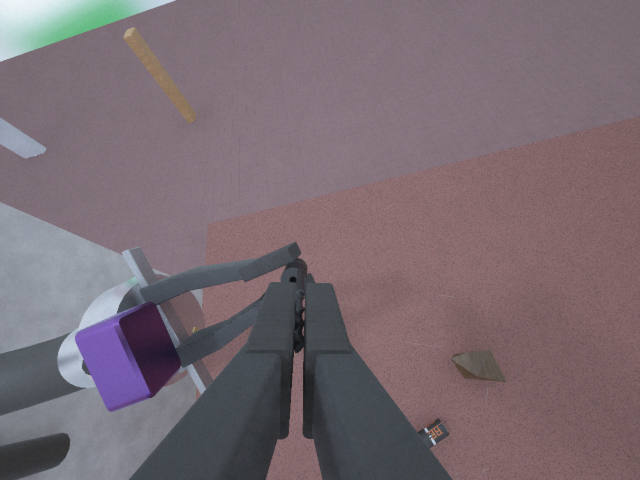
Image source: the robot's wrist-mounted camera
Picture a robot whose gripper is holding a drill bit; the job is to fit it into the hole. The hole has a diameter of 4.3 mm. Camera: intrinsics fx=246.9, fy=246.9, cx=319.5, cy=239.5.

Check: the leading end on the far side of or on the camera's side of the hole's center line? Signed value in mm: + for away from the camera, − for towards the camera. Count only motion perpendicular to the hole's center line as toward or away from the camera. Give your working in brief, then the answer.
Leading end at (300, 271), hole at (293, 280)
Gap along the axis ≈ 10.0 mm
Pushed straight in, it lands at (301, 267)
Its miss has a component of 14.9 px towards the camera
Scale that way ≈ 1.8 px/mm
Offset = 14.9 / 1.8 = 8.3 mm
Answer: -8.3

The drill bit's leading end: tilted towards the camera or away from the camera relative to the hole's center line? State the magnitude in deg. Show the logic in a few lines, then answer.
If it were straight, the drill bit would be seen about 15° from end-on
It's seen about 19° from end-on
Its rear end leans 19 - 15 = 4° away from the camera, so its leading end points towards the camera
Answer: Towards, 4 deg

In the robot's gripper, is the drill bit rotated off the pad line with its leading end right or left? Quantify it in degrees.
Left, 1 deg

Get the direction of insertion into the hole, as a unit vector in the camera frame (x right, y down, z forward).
[-0.02, -0.13, 0.99]

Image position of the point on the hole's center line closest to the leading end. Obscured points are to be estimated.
(291, 285)
